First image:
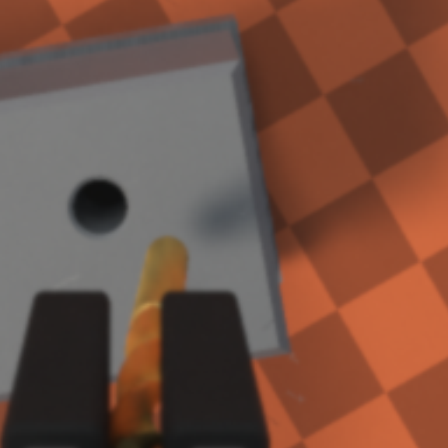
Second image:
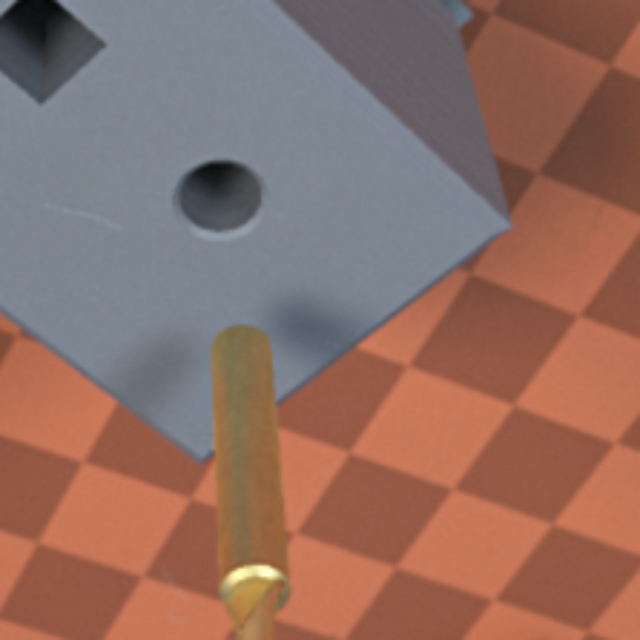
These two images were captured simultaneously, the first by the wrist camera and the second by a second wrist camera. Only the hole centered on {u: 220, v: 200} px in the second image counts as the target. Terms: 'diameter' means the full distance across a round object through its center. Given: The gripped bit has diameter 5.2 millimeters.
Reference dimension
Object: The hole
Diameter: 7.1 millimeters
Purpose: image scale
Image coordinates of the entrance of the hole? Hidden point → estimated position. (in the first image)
(100, 207)

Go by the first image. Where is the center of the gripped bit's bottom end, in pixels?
(167, 256)

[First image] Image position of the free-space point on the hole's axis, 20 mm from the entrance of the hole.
(91, 244)

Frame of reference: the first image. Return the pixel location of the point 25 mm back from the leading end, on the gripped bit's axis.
(157, 311)

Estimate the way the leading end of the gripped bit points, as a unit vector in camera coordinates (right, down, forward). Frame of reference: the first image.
[0.06, 0.02, 1.00]

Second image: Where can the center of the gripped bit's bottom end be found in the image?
(240, 346)

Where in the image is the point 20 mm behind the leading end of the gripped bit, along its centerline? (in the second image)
(249, 493)

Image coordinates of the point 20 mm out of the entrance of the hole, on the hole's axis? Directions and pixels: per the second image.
(230, 340)

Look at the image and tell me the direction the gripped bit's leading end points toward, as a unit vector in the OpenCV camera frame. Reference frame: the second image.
[-0.02, -0.61, 0.79]

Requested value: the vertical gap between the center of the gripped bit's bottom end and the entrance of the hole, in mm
8

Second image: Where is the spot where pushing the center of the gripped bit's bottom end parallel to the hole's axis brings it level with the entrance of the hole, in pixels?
(236, 291)

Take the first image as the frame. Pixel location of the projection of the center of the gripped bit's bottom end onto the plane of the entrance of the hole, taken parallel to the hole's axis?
(167, 240)

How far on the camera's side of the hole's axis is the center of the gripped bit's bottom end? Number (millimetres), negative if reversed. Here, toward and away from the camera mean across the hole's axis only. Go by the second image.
-10

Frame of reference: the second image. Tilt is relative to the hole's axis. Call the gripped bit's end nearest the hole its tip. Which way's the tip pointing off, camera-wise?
Away from the camera.

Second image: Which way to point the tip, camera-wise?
Toward the camera.

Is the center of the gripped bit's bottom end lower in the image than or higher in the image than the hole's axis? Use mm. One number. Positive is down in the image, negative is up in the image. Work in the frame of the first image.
4

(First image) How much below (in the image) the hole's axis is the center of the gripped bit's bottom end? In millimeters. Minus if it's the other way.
4
